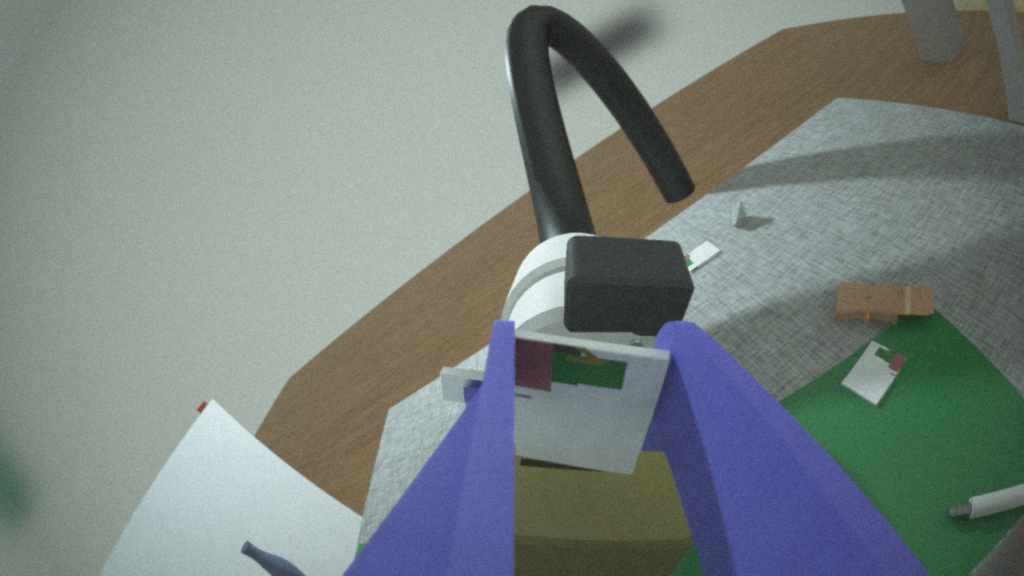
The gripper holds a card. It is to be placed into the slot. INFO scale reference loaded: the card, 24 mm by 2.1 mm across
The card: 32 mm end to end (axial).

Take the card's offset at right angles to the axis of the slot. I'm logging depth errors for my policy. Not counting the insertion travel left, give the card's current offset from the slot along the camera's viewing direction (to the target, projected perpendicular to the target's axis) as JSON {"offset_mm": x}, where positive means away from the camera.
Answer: {"offset_mm": -5.6}
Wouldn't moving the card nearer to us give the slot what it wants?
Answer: No
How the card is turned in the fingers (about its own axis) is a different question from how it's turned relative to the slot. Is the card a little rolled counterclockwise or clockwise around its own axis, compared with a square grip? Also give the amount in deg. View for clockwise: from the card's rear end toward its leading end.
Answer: clockwise, 16°
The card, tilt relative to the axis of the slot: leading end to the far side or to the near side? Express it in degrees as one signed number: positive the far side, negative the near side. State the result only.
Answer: 10
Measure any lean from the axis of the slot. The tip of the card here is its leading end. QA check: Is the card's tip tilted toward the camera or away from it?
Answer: The tip is tilted 10° away from the camera.
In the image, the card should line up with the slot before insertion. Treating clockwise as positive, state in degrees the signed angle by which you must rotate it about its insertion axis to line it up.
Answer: -8°
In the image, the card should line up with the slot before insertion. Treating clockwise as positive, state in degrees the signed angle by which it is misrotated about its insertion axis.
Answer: +8°
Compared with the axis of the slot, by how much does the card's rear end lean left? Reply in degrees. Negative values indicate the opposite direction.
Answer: 0
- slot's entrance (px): (574, 466)
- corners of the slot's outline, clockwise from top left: (521, 458), (626, 464), (627, 472), (519, 465)
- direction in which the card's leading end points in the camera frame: [0.03, 0.85, 0.53]
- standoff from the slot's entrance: 7.3 mm
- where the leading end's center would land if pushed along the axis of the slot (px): (570, 484)
